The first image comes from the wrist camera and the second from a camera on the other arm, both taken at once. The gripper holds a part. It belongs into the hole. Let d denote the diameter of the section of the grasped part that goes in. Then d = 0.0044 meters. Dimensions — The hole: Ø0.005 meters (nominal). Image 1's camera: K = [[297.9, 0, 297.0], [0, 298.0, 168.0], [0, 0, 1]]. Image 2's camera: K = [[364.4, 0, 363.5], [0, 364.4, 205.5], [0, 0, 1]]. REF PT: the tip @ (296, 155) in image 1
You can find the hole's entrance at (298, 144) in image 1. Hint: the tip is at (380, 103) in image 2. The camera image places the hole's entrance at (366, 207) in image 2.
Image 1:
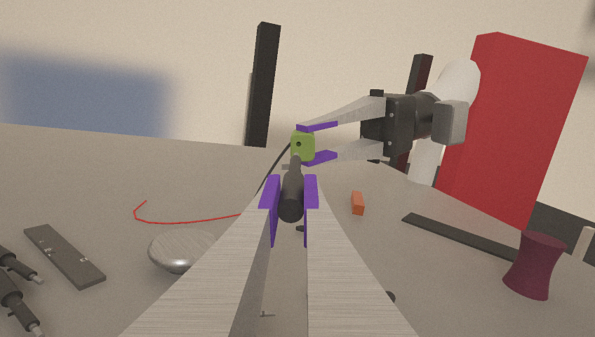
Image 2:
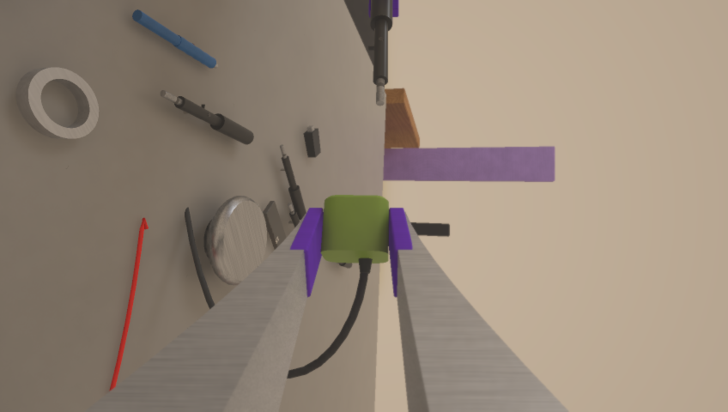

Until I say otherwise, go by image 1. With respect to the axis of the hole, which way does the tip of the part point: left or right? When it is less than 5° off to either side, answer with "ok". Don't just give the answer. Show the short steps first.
Tip at (296, 155)
50 mm back along its center line: (293, 177)
If it were straight, that would be at (293, 177)
The difference has a component of 0.4 px right
At about 1.61 px/mm, that's 0.4 / 1.61 = 0.2 mm
Its tail end leans asin(0.2 / 50) = 0° that way
Final answer: ok
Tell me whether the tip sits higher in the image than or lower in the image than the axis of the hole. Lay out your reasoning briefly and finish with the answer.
Tip at (296, 155), hole at (298, 144)
Gap along the axis ≈ 58.0 mm
Pushed straight in, it lands at (298, 138)
Its miss has a component of 5.4 px toward the top of the picture
Scale that way ≈ 1.01 px/mm
Offset = 5.4 / 1.01 = 5.3 mm
Final answer: Higher
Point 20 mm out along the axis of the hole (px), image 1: (298, 149)
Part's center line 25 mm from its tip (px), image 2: (380, 65)
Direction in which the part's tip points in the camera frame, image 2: [-0.03, 0.94, -0.35]
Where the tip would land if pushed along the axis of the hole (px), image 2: (378, 207)
